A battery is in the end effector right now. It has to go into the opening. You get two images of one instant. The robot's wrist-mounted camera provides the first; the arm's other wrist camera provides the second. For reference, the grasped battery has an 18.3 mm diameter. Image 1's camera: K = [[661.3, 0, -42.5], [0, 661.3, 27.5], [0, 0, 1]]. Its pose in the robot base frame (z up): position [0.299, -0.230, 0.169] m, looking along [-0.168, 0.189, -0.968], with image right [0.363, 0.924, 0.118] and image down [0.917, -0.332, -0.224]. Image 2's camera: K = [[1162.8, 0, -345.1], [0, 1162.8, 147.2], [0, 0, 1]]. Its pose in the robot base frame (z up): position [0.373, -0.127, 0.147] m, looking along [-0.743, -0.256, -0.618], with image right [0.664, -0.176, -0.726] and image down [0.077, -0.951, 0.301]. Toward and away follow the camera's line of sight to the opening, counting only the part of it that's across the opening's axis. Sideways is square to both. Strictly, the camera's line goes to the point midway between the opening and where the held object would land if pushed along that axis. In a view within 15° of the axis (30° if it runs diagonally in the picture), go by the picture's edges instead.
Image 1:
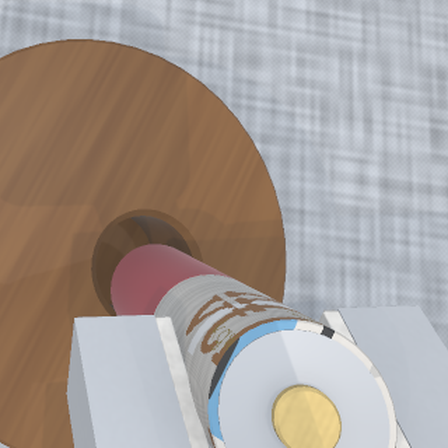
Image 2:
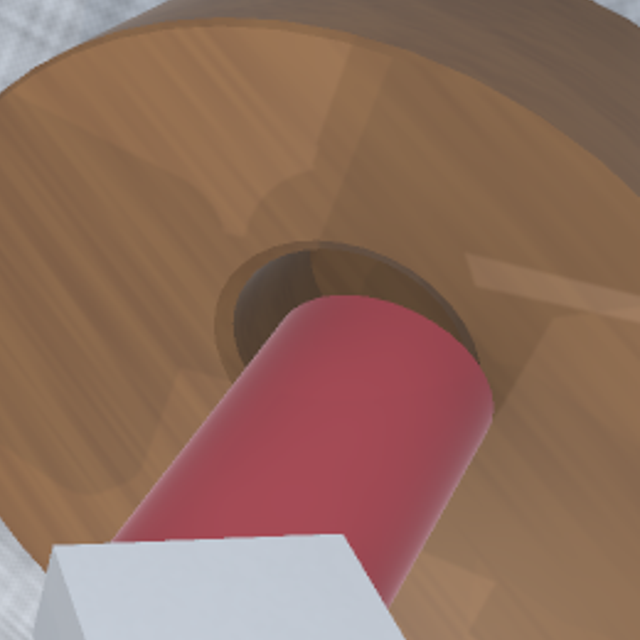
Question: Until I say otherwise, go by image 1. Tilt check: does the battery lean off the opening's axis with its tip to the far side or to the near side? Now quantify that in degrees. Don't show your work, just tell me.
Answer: far side, 10°

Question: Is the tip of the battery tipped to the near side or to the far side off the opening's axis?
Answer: far side

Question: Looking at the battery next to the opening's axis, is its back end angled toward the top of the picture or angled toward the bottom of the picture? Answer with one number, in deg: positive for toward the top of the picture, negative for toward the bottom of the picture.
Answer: -5

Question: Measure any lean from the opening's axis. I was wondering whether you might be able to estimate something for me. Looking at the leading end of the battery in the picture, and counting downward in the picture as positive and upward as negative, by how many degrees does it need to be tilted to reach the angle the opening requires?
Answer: +5°

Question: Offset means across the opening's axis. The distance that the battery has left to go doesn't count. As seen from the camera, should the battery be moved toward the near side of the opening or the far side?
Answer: near
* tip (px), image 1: [157, 292]
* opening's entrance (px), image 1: [148, 269]
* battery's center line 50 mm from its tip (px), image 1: [249, 371]
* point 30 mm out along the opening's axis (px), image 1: [224, 295]
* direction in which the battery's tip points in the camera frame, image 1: [0.07, 0.20, 0.98]
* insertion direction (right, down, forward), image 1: [-0.12, 0.22, 0.97]
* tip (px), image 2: [379, 375]
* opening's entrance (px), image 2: [337, 354]
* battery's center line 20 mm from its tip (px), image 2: [288, 511]
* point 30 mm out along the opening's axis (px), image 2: [202, 505]
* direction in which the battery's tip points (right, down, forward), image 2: [0.71, -0.47, 0.53]
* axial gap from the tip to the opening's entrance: 1.7 mm
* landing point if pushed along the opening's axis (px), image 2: [385, 368]
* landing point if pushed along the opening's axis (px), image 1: [154, 291]
